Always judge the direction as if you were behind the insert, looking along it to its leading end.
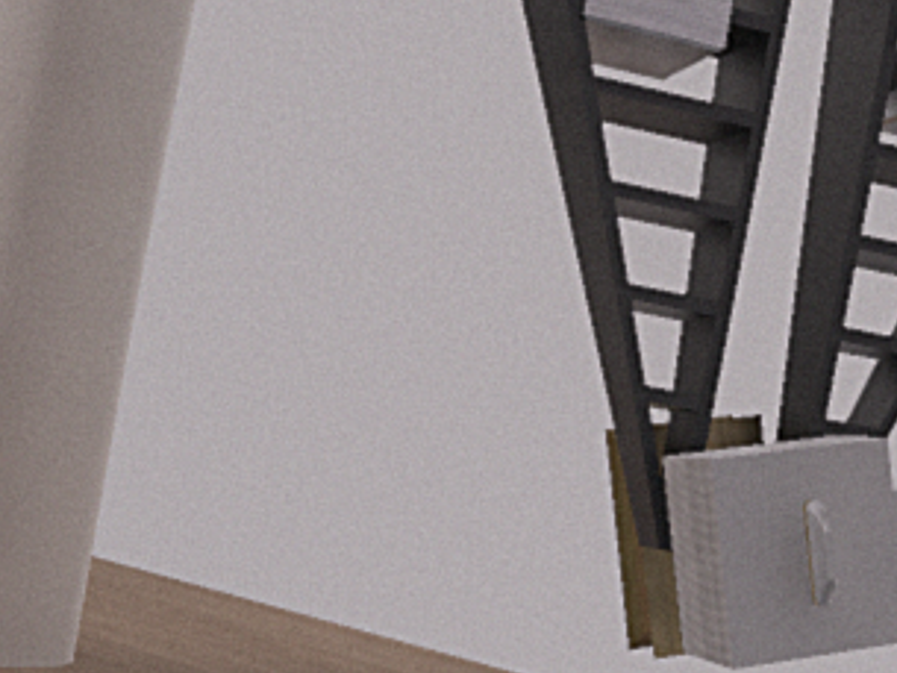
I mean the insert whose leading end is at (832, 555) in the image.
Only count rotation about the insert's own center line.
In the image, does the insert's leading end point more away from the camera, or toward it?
Toward
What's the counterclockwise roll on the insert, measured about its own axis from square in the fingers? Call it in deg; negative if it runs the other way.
-16
